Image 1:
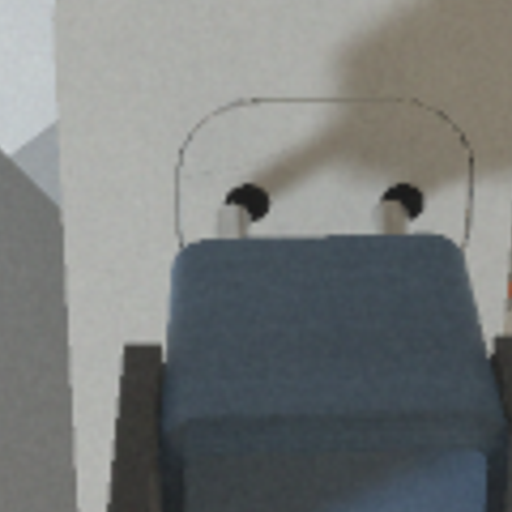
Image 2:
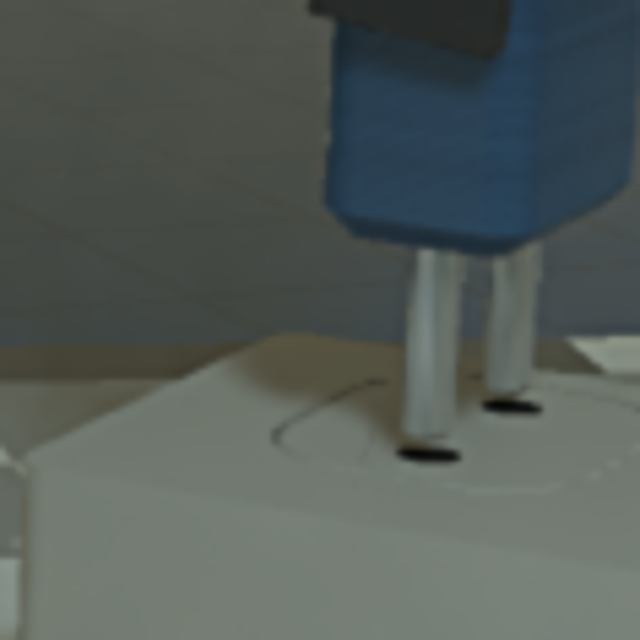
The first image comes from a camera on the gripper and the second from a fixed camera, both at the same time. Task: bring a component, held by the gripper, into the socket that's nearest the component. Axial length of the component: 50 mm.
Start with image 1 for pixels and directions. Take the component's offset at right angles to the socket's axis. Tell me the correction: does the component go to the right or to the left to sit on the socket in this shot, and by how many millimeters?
To the right, 1.9 millimeters
